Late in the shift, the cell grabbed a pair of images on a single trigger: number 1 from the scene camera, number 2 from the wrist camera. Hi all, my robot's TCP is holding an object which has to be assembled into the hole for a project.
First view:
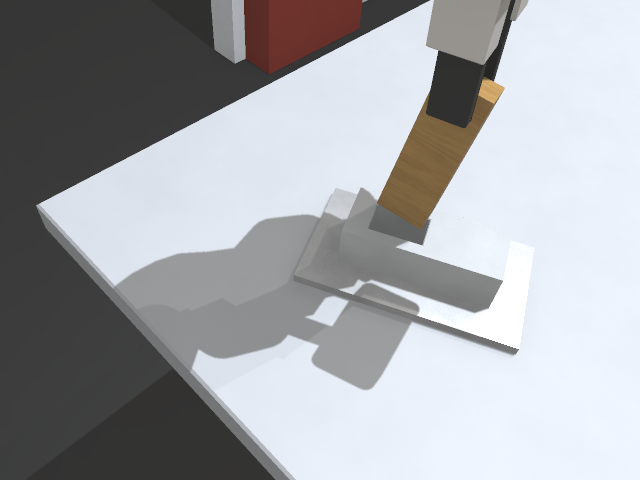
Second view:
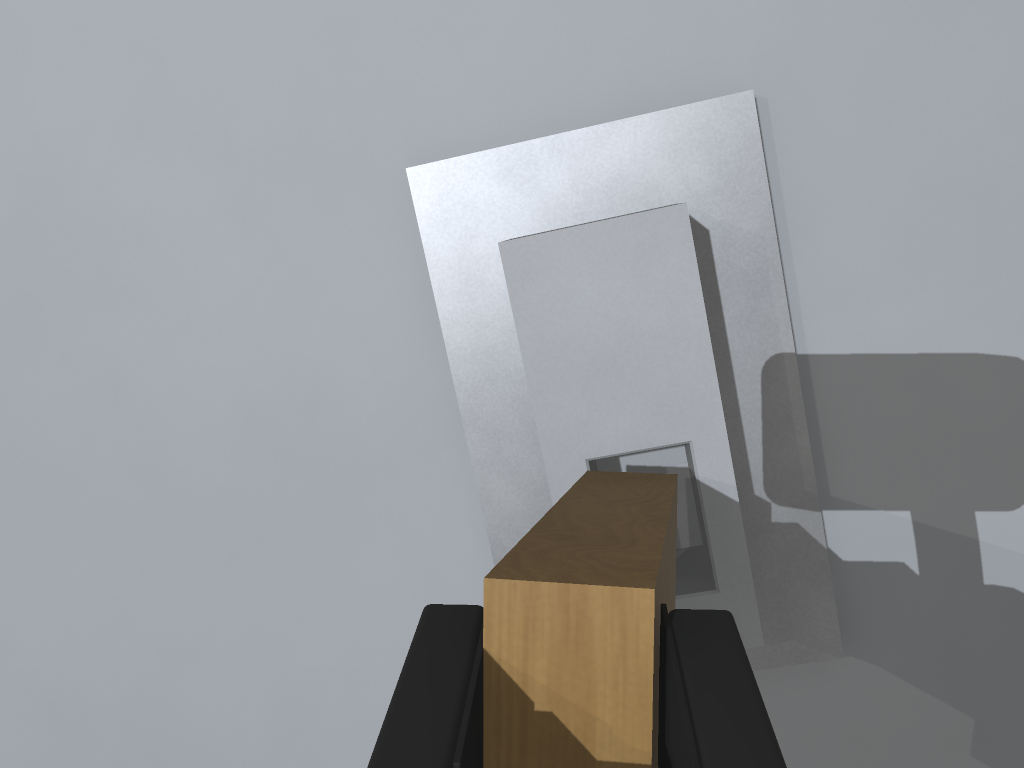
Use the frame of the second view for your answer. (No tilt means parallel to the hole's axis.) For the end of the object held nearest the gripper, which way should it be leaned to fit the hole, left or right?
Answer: right
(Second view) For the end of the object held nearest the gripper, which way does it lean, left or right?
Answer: left
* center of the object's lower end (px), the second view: (630, 545)
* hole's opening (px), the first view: (399, 223)
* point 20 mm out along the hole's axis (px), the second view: (657, 557)
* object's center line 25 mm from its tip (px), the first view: (418, 181)
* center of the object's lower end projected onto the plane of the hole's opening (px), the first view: (402, 218)
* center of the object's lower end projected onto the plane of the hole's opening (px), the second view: (629, 529)
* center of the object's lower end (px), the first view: (404, 207)
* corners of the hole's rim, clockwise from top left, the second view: (588, 461), (689, 443), (716, 590), (617, 606)
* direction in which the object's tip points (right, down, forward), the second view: [0.21, -0.04, 0.98]
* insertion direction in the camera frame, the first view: [-0.07, 0.63, 0.77]
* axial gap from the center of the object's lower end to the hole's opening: 10.3 mm
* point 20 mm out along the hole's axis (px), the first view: (405, 203)
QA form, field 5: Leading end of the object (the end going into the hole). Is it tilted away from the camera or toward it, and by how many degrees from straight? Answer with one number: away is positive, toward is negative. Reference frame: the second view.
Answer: 9.3°
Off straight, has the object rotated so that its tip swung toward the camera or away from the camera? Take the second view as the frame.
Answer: Away from the camera
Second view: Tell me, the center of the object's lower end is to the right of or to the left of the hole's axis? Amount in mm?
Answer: 5.6 mm left
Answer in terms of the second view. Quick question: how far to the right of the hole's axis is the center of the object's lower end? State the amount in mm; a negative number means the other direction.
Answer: -5.6
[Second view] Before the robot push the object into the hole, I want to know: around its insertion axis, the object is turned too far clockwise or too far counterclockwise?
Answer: Too far clockwise
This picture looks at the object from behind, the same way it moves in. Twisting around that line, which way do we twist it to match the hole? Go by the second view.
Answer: Counterclockwise.
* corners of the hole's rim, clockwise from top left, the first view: (378, 203), (430, 219), (422, 244), (368, 228)
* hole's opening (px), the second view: (652, 526)
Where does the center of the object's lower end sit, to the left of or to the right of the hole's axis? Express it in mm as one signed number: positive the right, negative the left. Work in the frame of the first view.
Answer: +0.5
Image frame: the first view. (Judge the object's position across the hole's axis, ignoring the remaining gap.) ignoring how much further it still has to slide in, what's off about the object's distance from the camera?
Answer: it's too far
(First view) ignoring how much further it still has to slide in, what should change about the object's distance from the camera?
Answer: make it closer
